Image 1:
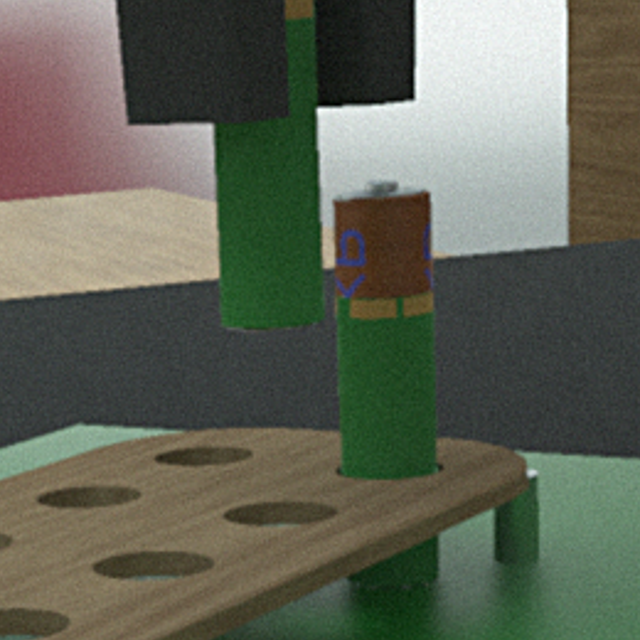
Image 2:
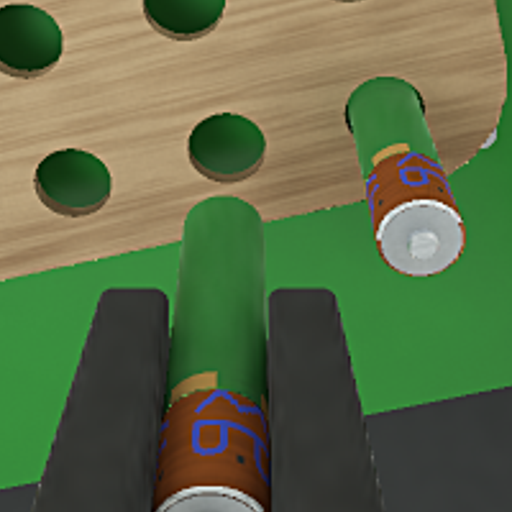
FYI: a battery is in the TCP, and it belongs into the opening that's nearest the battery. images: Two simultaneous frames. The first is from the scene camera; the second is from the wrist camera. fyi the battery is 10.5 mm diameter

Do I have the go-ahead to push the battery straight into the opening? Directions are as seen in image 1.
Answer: Yes. It's lined up and straight, so slide it straight in.
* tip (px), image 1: (273, 324)
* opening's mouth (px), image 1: (279, 513)
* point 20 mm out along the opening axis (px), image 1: (272, 325)
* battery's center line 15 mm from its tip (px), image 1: (267, 178)
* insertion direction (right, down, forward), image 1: [0.08, 0.97, 0.21]
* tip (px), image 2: (223, 228)
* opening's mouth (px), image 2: (226, 148)
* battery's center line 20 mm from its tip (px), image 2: (219, 337)
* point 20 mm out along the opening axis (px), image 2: (223, 227)
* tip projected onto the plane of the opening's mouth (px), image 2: (227, 148)
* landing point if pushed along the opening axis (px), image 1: (280, 513)
